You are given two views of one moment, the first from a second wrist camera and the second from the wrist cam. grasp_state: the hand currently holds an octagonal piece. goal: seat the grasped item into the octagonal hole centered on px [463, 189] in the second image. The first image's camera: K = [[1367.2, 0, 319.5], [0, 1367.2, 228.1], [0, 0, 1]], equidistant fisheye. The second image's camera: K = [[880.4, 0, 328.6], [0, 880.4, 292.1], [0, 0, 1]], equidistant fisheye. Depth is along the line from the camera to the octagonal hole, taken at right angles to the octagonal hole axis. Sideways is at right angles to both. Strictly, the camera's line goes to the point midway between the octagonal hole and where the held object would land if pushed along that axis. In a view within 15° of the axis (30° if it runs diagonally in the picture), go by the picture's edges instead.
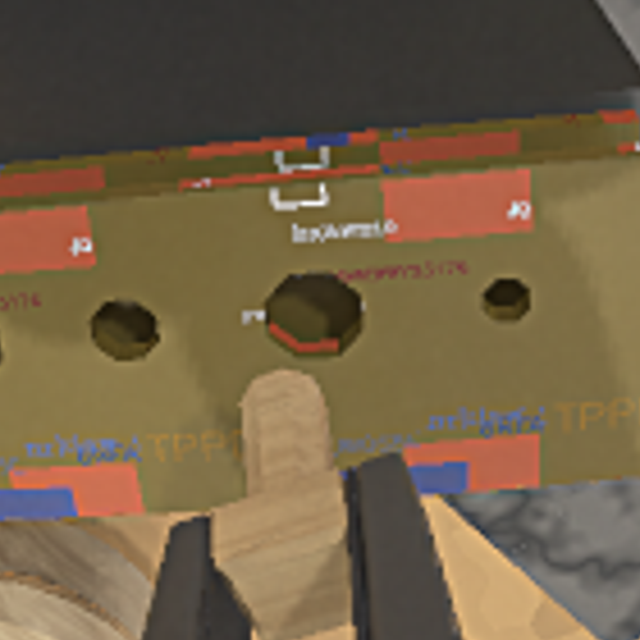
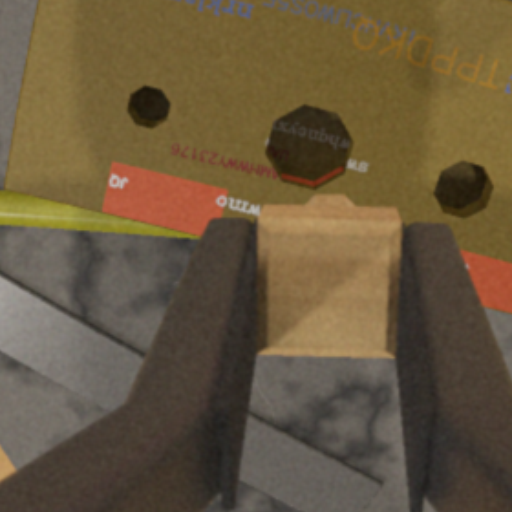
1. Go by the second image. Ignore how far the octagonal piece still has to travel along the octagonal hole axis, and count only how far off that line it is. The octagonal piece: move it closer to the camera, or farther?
Farther
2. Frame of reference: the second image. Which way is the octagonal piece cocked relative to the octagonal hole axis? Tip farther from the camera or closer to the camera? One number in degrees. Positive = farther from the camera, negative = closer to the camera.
+9
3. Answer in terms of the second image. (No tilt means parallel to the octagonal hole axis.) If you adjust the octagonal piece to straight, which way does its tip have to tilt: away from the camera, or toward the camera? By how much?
Toward the camera, 9 degrees
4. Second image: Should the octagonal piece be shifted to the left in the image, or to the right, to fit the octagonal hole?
It should be shifted to the right.
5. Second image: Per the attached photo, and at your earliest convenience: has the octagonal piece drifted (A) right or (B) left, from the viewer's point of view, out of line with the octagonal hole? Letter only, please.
B
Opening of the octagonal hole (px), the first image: (124, 330)
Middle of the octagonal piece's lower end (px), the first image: (282, 401)
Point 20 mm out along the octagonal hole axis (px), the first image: (98, 416)
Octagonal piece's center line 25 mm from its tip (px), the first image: (302, 571)
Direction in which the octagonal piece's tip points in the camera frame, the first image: [-0.09, -0.52, 0.85]
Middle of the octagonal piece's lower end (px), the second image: (329, 229)
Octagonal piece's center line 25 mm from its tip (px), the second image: (328, 283)
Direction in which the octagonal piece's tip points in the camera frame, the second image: [0.01, -0.26, 0.96]
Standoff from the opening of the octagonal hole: 24.3 mm
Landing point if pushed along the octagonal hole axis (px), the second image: (320, 171)
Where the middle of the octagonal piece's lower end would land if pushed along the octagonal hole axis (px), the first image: (291, 296)
